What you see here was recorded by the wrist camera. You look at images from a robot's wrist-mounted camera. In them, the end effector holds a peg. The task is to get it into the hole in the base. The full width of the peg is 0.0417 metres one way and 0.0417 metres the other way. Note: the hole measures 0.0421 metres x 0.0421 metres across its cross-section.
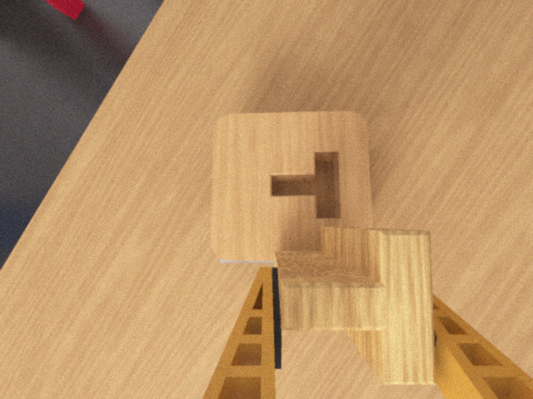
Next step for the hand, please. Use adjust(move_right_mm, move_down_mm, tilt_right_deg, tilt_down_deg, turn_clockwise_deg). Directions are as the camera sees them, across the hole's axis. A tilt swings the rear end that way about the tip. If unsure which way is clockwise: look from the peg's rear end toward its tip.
adjust(-1.3, -47.1, -3, -6, 0)
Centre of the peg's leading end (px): (309, 262)
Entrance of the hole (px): (305, 184)
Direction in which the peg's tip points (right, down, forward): [0.00, 0.07, 1.00]
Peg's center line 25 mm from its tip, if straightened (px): (313, 263)
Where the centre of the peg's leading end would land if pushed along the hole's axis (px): (309, 262)
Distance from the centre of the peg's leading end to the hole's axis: 47.1 mm
